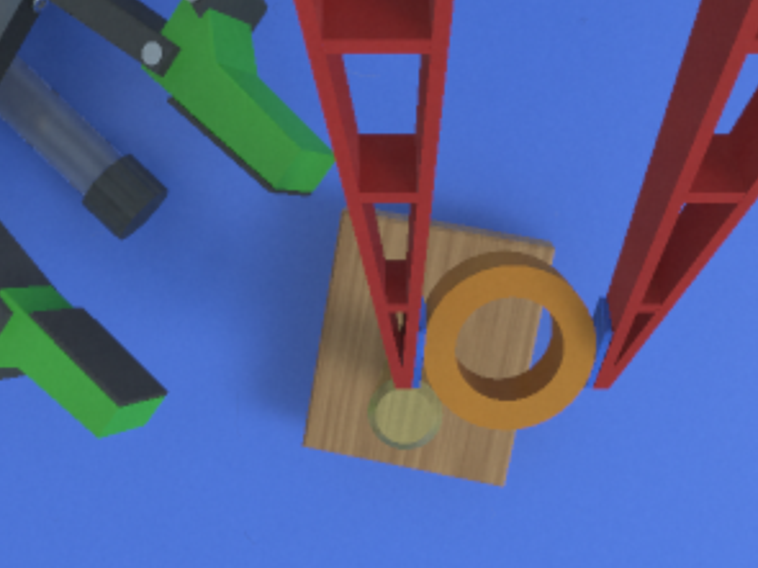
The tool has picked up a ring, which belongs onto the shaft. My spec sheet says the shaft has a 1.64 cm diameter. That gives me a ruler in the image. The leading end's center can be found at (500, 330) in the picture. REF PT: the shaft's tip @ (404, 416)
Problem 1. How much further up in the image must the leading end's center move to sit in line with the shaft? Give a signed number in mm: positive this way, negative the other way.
-21.6

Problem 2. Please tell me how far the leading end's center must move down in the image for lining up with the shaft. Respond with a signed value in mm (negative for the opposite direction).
21.6

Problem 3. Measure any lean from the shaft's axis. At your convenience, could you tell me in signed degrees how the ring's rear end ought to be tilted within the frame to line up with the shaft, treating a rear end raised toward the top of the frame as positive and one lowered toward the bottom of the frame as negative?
+6°

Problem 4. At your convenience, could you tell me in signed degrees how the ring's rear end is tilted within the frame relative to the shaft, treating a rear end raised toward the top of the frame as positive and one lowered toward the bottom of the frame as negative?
-6°

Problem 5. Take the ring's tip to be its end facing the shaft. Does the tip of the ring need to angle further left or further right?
Further right

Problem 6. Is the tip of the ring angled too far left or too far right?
Too far left

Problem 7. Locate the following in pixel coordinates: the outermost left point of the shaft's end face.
(375, 415)

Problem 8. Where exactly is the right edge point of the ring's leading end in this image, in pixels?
(581, 329)

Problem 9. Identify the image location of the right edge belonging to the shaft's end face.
(433, 417)

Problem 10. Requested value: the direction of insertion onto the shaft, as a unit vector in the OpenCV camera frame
[0.12, -0.20, 0.97]

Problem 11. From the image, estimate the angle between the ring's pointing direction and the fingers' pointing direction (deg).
51

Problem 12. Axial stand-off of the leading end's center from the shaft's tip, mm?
12.2 mm

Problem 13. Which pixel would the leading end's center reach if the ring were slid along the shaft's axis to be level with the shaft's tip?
(498, 319)

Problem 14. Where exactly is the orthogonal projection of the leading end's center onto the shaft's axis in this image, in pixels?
(400, 431)

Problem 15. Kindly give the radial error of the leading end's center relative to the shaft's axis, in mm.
29.1
